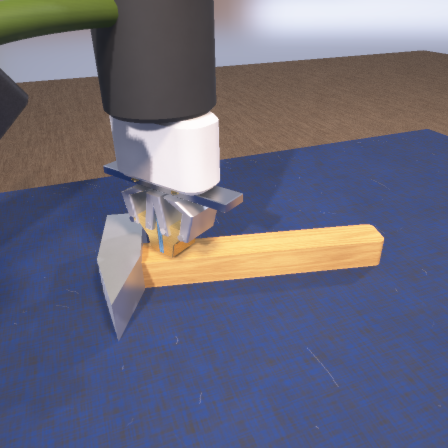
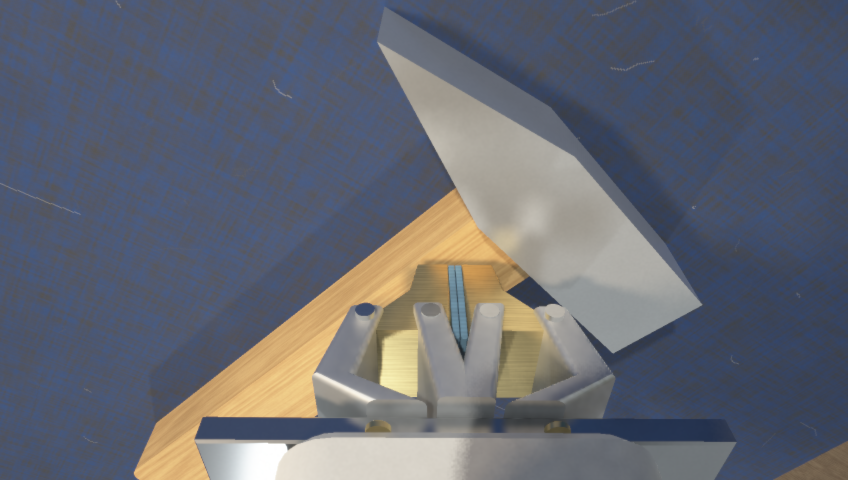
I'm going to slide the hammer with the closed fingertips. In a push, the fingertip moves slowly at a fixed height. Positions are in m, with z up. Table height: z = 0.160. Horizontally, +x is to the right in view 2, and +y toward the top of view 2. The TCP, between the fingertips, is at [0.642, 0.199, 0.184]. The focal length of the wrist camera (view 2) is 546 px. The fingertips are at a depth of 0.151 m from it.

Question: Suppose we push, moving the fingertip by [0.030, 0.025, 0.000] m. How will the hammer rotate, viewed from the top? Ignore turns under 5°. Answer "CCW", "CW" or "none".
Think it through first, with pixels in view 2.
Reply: The push goes from [452, 298] to [574, 223].
In view 2, it goes mostly right.
The center of mass is at [526, 226]. Projected to the push's height, it's at [532, 248].
The push's line passes through the center of mass.
Pushing right, through the center of mass, slides it with almost no turn.
Answer: none
